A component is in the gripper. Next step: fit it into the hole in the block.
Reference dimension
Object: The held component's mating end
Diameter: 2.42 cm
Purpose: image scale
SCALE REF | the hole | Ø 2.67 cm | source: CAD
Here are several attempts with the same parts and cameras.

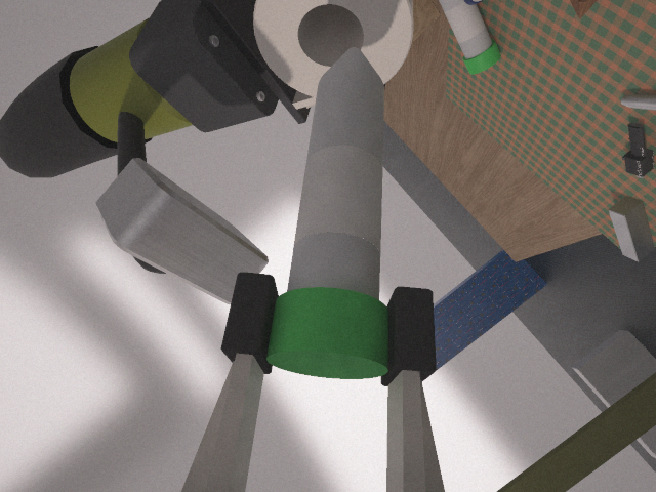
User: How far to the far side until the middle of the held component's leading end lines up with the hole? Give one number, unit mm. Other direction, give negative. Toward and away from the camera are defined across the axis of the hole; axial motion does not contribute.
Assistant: 1.2

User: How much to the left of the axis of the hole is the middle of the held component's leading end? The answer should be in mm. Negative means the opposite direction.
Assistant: -10.0

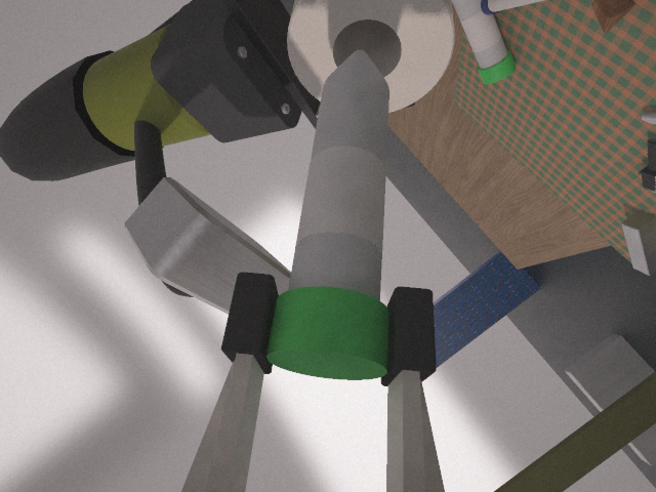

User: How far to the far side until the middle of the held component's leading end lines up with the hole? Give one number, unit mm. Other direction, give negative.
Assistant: -0.6

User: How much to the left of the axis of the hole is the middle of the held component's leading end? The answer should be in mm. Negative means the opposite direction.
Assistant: 2.6

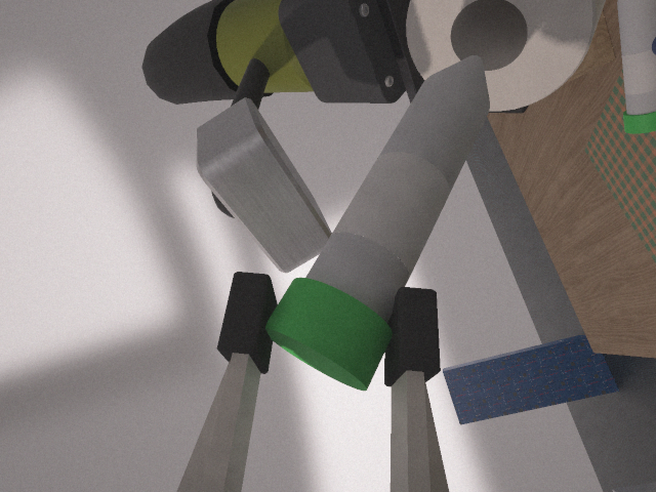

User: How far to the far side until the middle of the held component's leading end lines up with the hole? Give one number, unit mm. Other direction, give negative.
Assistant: -4.1

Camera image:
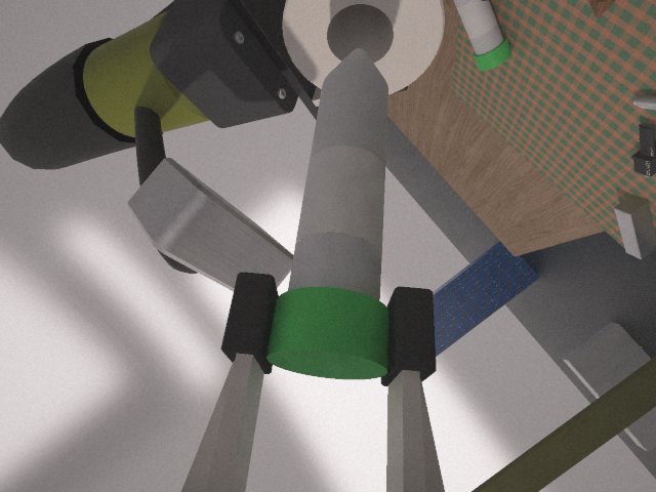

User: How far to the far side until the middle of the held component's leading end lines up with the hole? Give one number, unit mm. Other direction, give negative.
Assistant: -0.1

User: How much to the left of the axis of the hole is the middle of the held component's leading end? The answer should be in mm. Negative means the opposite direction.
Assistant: -0.1

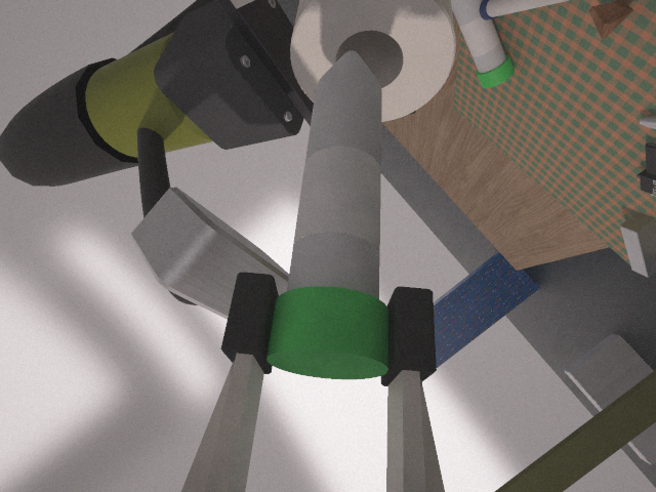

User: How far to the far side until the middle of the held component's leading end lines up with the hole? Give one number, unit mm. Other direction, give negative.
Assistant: 2.0

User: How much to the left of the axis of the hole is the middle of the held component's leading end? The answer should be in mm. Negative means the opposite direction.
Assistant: 7.0
